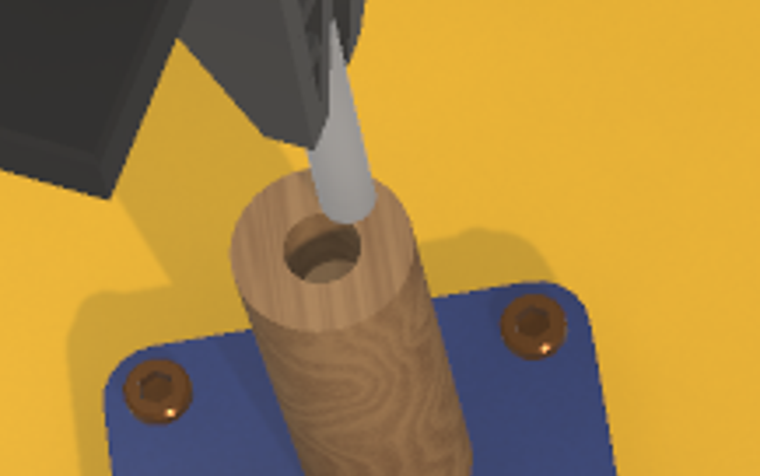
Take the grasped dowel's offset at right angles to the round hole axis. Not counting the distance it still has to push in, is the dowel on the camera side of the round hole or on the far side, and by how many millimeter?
On the far side, 3.8 mm.
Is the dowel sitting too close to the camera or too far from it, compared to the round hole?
Too far
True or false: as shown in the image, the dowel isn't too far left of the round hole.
True
